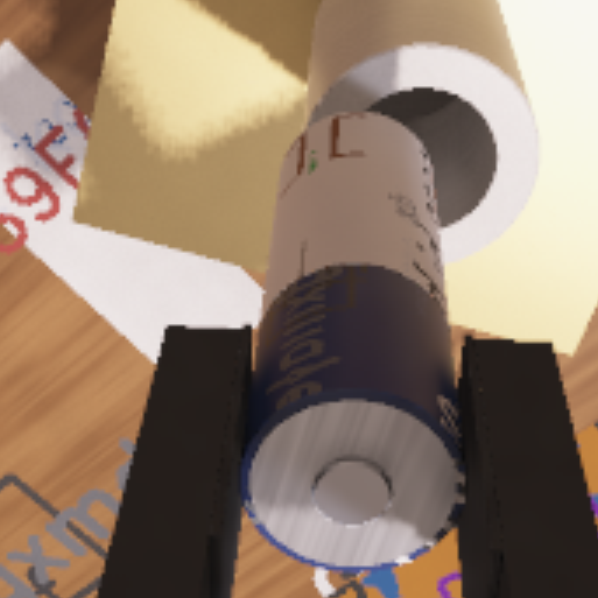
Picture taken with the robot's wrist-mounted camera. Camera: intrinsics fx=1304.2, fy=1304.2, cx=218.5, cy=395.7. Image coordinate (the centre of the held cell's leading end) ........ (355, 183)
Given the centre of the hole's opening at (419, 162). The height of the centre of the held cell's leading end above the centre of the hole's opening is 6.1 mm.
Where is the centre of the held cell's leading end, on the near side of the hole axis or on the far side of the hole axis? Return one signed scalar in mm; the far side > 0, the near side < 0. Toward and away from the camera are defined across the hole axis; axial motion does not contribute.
0
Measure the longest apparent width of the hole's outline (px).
157
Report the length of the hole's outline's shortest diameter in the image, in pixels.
143
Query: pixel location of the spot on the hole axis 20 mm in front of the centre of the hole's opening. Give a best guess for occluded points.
(424, 223)
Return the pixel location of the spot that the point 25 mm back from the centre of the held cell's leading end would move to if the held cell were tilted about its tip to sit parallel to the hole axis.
(354, 266)
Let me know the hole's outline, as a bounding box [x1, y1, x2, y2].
[342, 88, 497, 232]
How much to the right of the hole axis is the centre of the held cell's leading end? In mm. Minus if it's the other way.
-9
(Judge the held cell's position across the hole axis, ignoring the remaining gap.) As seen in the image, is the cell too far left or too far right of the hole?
Too far left
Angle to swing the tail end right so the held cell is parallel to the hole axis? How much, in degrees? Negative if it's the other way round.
0
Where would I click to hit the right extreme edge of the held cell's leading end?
(433, 178)
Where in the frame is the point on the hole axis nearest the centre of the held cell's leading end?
(420, 179)
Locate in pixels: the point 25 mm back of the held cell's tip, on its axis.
(354, 266)
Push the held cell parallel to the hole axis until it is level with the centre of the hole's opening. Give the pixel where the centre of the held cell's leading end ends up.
(355, 166)
